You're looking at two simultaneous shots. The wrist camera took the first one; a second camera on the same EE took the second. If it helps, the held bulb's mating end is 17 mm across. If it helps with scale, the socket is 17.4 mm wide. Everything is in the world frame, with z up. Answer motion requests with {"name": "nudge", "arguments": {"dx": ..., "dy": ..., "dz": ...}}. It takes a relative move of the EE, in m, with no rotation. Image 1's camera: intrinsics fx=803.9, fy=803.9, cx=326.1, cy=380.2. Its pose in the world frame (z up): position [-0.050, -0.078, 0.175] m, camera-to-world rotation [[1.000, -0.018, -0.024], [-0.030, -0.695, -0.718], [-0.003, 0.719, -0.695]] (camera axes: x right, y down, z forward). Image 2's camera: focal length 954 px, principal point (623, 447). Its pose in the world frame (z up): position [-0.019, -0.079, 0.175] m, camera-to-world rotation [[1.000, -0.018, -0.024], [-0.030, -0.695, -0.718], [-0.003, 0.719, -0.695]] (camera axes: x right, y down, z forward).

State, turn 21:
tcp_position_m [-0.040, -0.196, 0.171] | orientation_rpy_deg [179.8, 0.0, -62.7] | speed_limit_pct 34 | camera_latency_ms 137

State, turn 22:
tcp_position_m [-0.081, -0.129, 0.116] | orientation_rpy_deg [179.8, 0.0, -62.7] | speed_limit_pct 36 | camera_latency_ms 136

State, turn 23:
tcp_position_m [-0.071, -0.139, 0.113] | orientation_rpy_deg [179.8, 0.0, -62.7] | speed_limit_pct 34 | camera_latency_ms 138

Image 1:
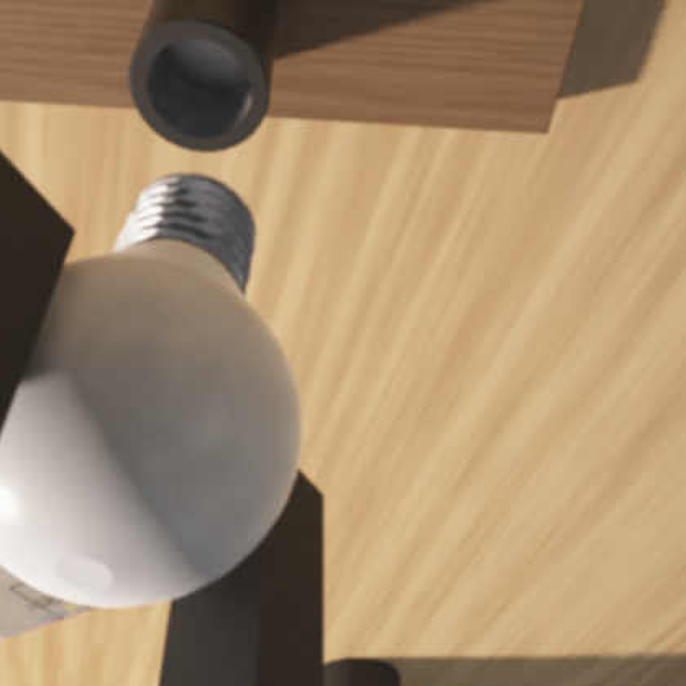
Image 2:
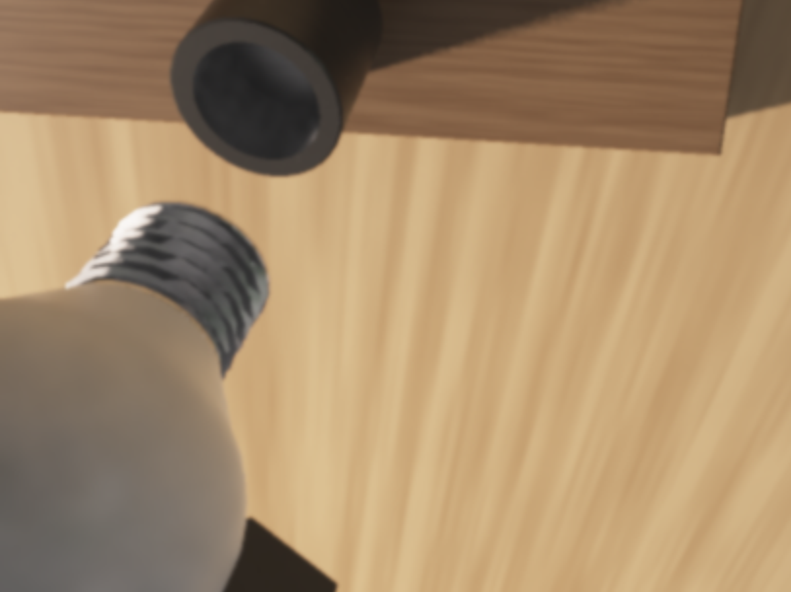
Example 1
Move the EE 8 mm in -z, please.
{"name": "nudge", "arguments": {"dx": 0.000, "dy": 0.000, "dz": -0.008}}

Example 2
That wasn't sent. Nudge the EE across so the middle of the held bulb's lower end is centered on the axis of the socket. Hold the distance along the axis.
{"name": "nudge", "arguments": {"dx": -0.004, "dy": 0.000, "dz": 0.000}}

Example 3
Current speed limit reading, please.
34%
